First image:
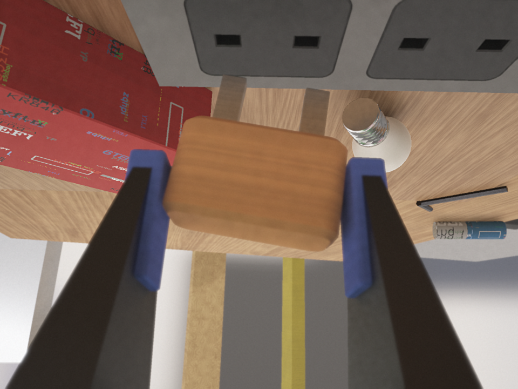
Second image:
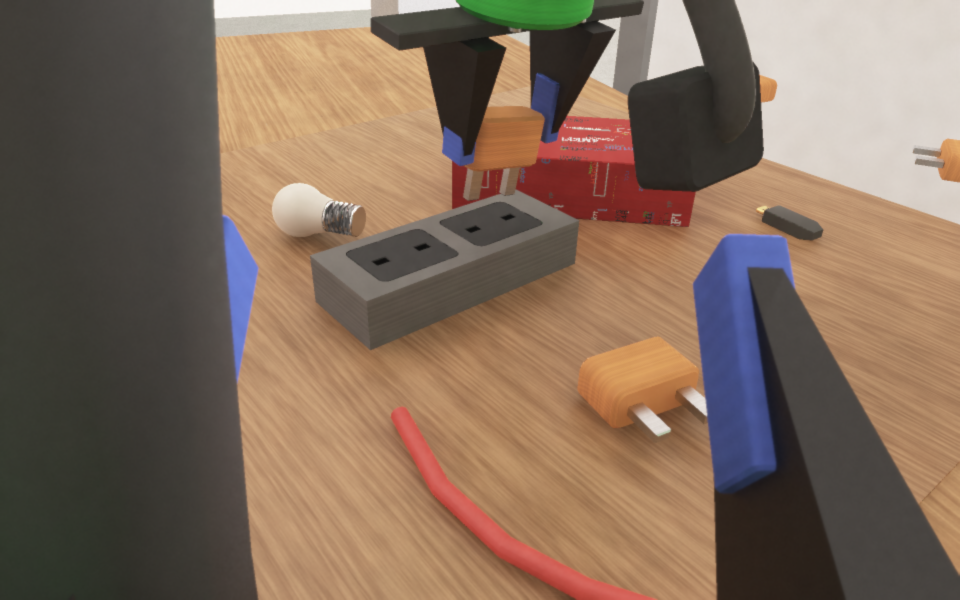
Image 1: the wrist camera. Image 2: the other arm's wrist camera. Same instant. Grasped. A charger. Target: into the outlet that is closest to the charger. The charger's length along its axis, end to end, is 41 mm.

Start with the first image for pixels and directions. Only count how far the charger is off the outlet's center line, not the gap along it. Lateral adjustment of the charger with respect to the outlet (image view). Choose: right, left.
Left
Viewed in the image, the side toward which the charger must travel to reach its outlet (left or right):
Left
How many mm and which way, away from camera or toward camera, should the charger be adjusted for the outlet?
1 mm away from the camera.
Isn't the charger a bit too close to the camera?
Yes
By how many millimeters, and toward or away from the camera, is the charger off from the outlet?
1 mm toward the camera.
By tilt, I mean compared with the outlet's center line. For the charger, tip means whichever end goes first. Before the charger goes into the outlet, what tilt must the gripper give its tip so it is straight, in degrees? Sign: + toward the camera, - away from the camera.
+3°
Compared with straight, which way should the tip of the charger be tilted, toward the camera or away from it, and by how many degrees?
Toward the camera, 3°
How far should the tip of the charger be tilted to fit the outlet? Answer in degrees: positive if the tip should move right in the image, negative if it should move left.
-8°
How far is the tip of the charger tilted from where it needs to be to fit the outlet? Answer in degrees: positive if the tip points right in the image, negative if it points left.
+8°
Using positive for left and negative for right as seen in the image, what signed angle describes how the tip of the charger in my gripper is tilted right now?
-8°
